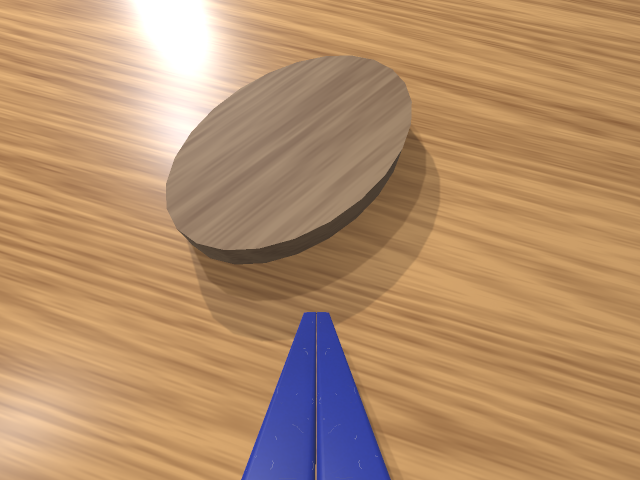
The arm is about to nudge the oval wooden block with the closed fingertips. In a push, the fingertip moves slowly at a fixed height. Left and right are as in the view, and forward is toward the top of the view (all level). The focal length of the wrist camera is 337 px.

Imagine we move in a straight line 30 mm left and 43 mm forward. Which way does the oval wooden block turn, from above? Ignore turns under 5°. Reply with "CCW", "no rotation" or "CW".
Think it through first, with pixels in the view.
The push goes from [316, 319] to [251, 225].
In the view, it goes mostly up.
The center of mass is at [297, 152].
The push's line passes left of the center of mass.
Pushing up, left of the center of mass, turns it clockwise.
Answer: CW
